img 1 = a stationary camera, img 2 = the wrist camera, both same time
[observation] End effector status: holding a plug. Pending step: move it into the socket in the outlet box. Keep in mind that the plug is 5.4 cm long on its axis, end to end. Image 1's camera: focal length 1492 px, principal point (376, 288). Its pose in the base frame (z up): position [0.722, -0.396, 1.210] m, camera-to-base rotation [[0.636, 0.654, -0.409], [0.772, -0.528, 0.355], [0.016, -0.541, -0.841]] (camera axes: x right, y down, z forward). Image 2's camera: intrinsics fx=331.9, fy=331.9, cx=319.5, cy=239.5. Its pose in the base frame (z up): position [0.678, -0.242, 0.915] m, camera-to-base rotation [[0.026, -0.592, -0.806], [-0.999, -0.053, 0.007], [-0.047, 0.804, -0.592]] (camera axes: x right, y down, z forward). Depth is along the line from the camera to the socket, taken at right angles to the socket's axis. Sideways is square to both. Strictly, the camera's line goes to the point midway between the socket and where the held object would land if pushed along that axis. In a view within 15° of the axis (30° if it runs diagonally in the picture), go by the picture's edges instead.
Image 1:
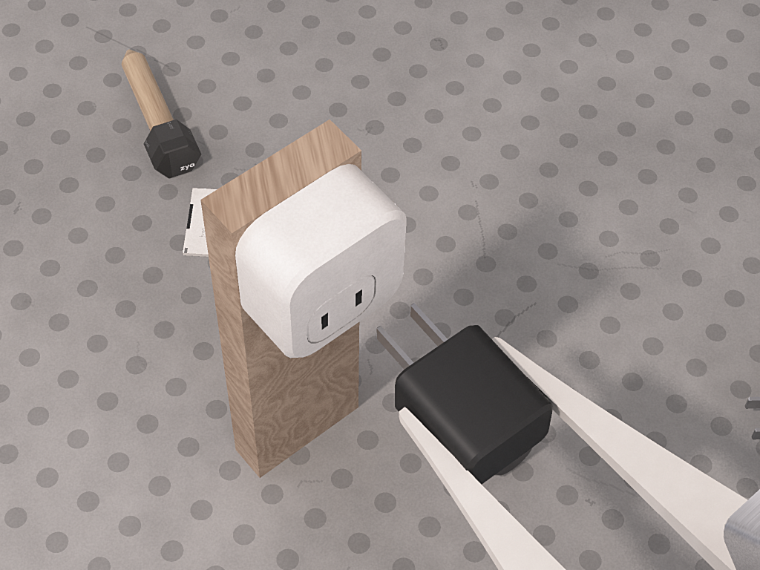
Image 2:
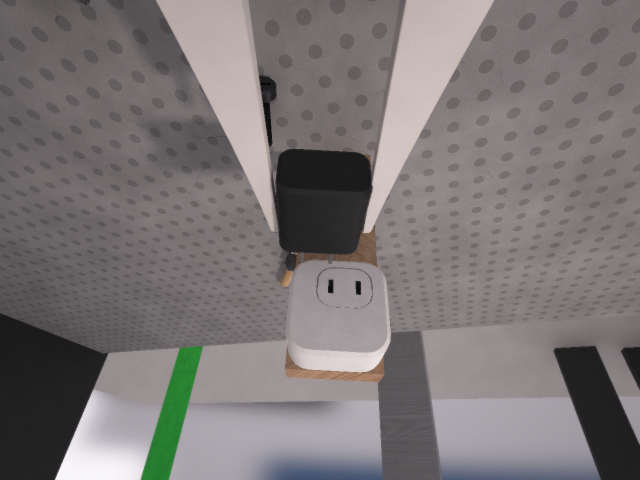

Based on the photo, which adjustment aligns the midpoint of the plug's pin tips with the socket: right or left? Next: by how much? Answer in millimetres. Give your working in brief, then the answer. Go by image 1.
Leading end at (395, 320), socket at (341, 309)
Gap along the axis ≈ 8.0 mm
Pushed straight in, it lands at (377, 302)
Its miss has a component of 31.0 px right
Scale that way ≈ 3.38 px/mm
Offset = 31.0 / 3.38 = 9.2 mm
=> Left, 9.2 mm
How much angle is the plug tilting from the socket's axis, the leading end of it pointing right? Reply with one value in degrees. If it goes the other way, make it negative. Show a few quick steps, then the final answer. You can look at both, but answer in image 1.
Leading end at (395, 320)
50 mm back along its center line: (503, 440)
If it were straight, that would be at (507, 436)
The difference has a component of 5.8 px left
At about 3.52 px/mm, that's 5.8 / 3.52 = 1.6 mm
Its back end leans asin(1.6 / 50) = 2° that way, so its leading end points right
=> +2
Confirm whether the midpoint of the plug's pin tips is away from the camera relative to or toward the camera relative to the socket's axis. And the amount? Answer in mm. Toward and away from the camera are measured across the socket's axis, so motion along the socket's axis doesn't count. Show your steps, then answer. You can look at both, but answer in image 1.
Image 1: leading end at (395, 320), socket at (341, 309)
Image 2: leading end at (316, 258), socket at (344, 286)
Let g be the gap along the axis, d the offset away from image 1's camera, and s the offset to the right in image 1
s ≈ 9.2 mm
In image 1 it looks 13.2 mm out along the axis: 0.91 g + 0.41 d = 13.2
In image 2 it looks 10.5 mm out along the axis: 0.48 g + 0.75 d - 0.45 s = 10.5
Solving: g = 8.0 mm, d = 14.4 mm
=> Away, 14.4 mm
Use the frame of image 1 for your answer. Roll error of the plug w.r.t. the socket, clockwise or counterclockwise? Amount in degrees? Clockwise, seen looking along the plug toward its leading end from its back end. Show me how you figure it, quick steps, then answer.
Across its leading end, its midline runs from (376, 332) to (413, 307)
Matched to the socket, that would run from (376, 332) to (413, 308)
So it's rolled about 2° counterclockwise
=> Counterclockwise, 2 deg
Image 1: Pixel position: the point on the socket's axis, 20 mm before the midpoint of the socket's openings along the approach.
(385, 355)
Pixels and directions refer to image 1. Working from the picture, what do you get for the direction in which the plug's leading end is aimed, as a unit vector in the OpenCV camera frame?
[-0.61, -0.67, 0.42]
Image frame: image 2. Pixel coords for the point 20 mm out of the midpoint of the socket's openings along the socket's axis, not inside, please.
(348, 263)
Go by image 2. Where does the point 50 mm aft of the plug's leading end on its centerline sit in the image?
(323, 177)
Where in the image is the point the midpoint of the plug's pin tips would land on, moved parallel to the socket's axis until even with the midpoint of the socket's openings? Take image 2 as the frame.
(315, 267)
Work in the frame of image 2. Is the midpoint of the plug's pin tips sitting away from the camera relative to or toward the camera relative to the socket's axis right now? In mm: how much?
Away, 9.0 mm
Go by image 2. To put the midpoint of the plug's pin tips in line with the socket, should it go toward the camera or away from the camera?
Toward
